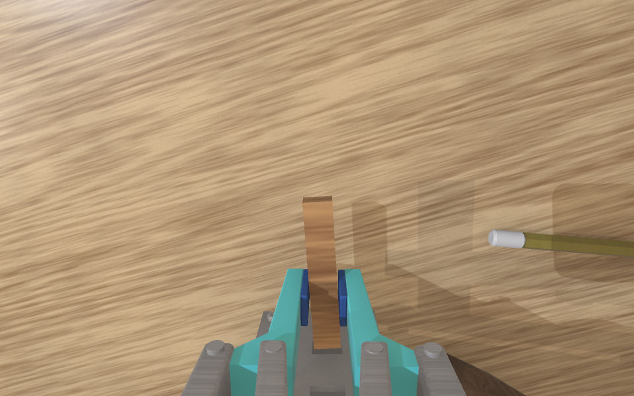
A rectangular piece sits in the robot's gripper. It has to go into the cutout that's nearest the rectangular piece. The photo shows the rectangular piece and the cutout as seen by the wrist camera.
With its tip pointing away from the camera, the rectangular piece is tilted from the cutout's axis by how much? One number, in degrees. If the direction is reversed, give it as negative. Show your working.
Tip at (327, 343)
50 mm back along its center line: (319, 222)
If it were straight, that would be at (325, 221)
The difference has a component of 0.0 px toward the camera
At about 0.91 px/mm, that's 0.0 / 0.91 = 0.0 mm
Its tail end leans asin(0.0 / 50) = 0° that way
Final answer: 0
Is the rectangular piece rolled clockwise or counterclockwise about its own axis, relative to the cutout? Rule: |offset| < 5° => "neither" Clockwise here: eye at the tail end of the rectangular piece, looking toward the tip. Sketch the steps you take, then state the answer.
Across its tip, its midline runs from (314, 343) to (340, 342)
Matched to the cutout, that would run from (314, 343) to (340, 342)
So it's rolled about 0°
Final answer: neither
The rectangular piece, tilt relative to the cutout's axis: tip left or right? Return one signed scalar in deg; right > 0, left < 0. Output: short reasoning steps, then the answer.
Tip at (327, 343)
50 mm back along its center line: (319, 222)
If it were straight, that would be at (325, 221)
The difference has a component of 6.6 px left
At about 2.8 px/mm, that's 6.6 / 2.8 = 2.4 mm
Its tail end leans asin(2.4 / 50) = 3° that way, so its tip points right
Final answer: 3
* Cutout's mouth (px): (327, 346)
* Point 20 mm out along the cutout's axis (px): (326, 301)
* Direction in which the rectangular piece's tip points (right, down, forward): [0.07, 0.96, 0.27]
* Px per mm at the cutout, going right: 2.5
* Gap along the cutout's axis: 2.3 mm
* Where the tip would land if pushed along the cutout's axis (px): (327, 348)
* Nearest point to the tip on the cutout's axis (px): (327, 341)
